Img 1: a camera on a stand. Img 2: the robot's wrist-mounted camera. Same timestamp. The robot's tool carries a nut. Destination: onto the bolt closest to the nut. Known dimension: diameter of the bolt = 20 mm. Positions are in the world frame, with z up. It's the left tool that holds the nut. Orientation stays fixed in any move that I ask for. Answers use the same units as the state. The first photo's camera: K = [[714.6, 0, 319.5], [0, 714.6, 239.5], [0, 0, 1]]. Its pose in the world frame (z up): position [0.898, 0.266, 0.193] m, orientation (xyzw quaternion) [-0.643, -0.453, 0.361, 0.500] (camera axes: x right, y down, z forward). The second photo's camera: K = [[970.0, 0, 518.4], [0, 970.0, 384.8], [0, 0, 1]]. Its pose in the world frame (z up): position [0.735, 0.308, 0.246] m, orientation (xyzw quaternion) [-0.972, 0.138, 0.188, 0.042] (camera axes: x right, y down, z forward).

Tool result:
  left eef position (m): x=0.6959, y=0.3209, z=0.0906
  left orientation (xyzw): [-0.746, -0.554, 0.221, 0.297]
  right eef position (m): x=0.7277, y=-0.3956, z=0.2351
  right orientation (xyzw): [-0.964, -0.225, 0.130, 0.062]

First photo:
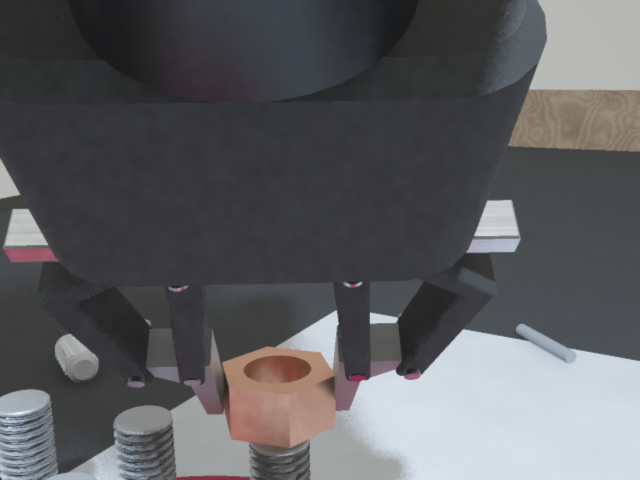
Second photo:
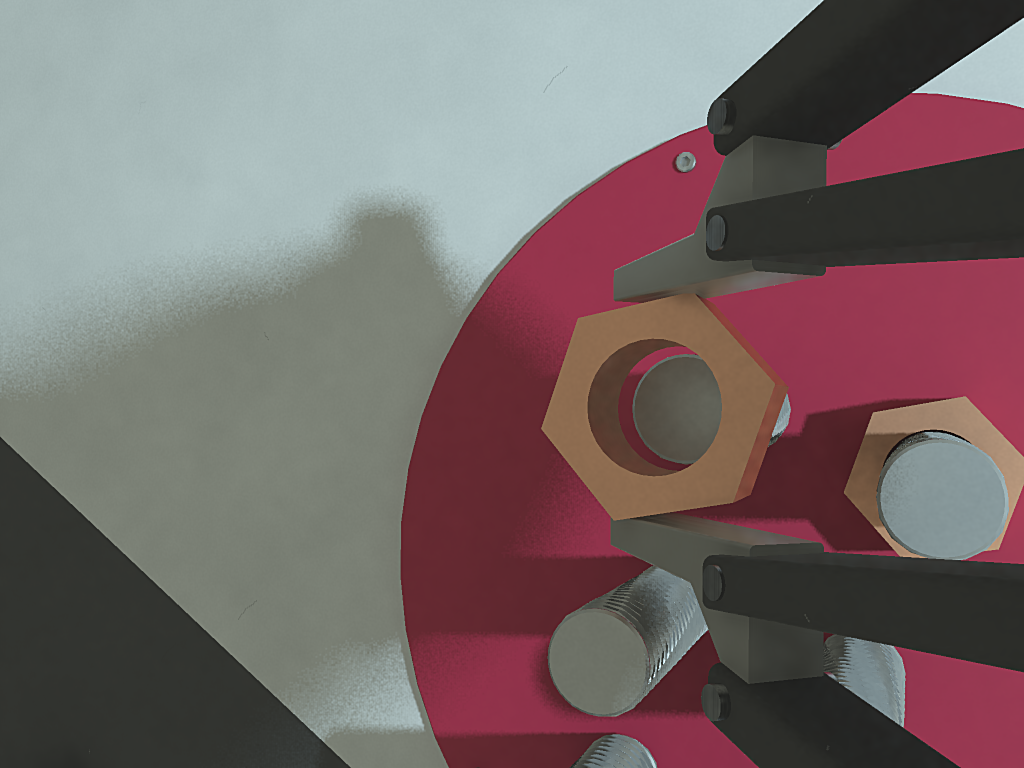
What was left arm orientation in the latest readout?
[-0.746, -0.554, 0.221, 0.297]

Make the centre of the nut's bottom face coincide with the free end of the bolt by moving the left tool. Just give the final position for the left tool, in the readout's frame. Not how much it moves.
x=0.6957, y=0.3210, z=0.0842
